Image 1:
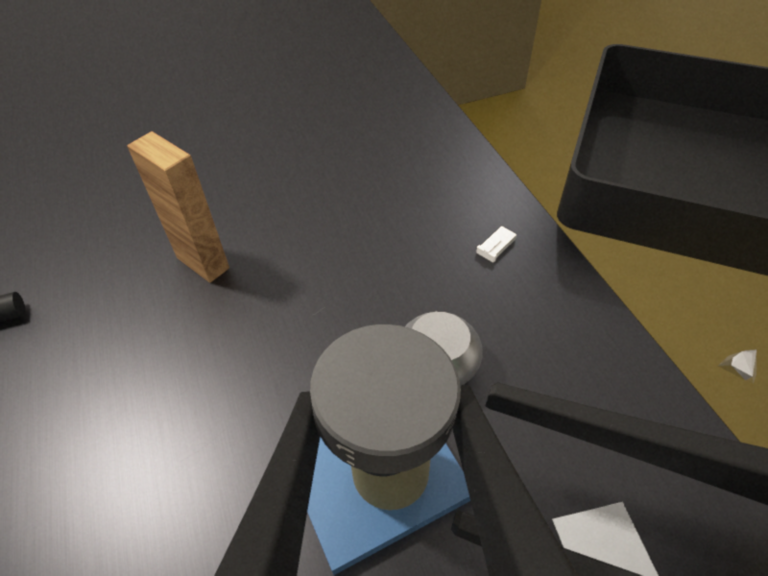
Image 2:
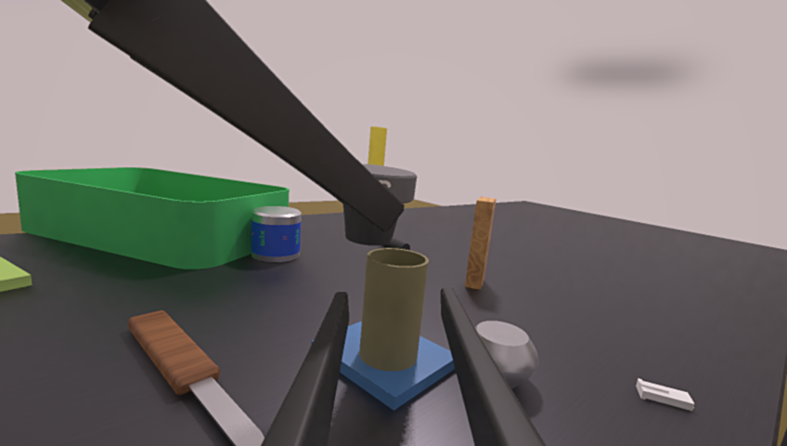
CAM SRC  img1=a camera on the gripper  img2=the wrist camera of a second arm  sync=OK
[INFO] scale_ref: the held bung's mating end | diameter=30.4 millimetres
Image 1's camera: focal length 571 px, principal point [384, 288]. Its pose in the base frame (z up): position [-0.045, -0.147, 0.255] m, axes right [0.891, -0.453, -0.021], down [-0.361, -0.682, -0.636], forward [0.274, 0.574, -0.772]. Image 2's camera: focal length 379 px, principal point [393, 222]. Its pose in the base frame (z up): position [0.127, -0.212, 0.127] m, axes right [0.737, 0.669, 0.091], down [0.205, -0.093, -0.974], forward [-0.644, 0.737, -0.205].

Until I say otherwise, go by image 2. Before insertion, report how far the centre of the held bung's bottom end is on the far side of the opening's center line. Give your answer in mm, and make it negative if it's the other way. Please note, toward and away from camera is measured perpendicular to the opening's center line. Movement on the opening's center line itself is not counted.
-4.2

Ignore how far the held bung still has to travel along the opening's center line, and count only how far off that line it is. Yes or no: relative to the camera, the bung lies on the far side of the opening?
No

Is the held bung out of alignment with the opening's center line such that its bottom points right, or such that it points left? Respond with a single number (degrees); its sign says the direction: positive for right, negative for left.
-1

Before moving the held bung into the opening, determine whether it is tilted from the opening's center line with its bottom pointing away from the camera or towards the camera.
away

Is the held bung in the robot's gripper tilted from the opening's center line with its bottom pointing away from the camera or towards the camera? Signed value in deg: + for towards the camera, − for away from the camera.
-2

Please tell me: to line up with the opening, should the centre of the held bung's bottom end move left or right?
right
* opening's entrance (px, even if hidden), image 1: [388, 408]
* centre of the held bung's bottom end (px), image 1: [382, 440]
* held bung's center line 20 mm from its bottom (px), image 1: [384, 411]
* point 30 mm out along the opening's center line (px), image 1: [387, 364]
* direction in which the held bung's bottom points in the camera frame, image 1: [-0.03, 0.64, 0.77]
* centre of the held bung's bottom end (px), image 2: [368, 238]
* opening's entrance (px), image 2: [397, 257]
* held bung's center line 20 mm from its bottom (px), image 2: [372, 201]
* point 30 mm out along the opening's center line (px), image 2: [403, 203]
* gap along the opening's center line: 10.1 mm
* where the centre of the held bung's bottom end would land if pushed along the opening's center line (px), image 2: [367, 256]
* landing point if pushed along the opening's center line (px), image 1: [383, 453]

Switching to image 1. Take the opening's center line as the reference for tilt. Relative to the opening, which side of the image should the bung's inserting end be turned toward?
Right

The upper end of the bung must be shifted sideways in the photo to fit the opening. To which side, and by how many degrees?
Left, 3°
